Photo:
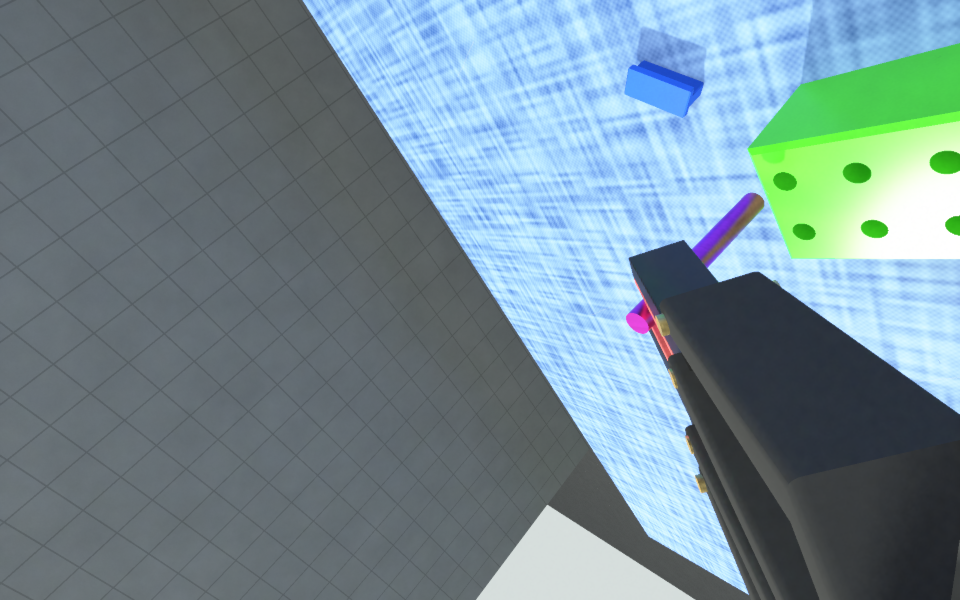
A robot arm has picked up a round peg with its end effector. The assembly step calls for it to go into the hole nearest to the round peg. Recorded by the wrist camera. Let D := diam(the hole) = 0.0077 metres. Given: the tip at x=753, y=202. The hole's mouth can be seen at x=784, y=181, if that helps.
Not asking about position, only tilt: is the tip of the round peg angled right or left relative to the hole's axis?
right

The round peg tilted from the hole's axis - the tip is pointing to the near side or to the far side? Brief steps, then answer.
If it were straight, the round peg would be seen about 44° from end-on
It's seen about 39° from end-on
Its back end leans 44 - 39 = 5° to the near side, so its tip points to the far side
Answer: far side

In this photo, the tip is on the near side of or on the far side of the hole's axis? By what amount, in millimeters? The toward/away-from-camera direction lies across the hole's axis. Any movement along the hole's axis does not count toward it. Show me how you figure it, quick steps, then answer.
Tip at x=753, y=202, hole at x=784, y=181
Gap along the axis ≈ 12.0 mm
Pushed straight in, it lands at x=769, y=181
Its miss has a component of 7.6 px to the far side
Scale that way ≈ 2.4 px/mm
Offset = 7.6 / 2.4 = 3.2 mm
Answer: 3.2 mm to the far side

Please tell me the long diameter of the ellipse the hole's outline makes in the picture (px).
24

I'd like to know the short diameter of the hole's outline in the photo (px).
18

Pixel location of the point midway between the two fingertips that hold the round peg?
x=664, y=284

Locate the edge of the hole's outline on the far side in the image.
x=779, y=188

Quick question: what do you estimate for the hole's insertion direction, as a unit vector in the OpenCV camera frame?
[0.65, -0.67, 0.36]

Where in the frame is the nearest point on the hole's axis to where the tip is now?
x=768, y=202
